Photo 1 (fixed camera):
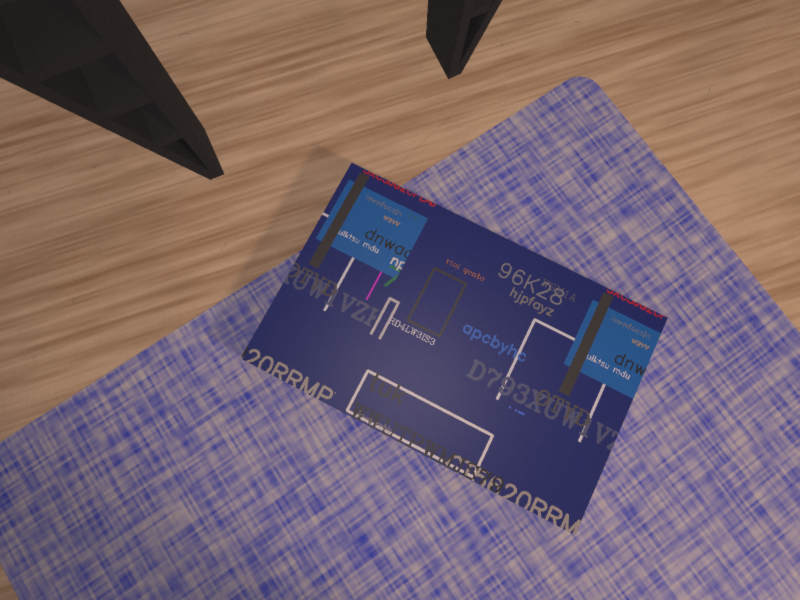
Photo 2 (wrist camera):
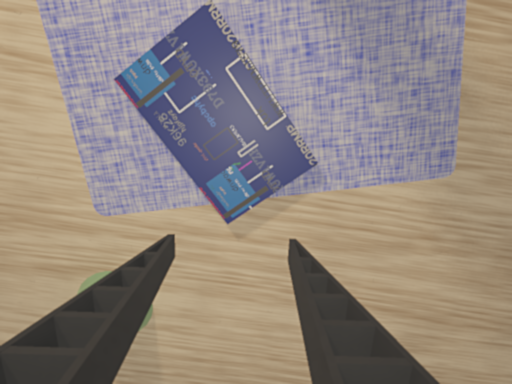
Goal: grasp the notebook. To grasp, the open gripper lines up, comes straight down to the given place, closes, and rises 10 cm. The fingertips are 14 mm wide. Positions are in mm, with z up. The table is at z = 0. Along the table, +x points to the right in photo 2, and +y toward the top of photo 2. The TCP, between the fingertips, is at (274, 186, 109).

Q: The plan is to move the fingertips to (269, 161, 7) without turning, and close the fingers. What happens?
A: It slips out as the fingers close.
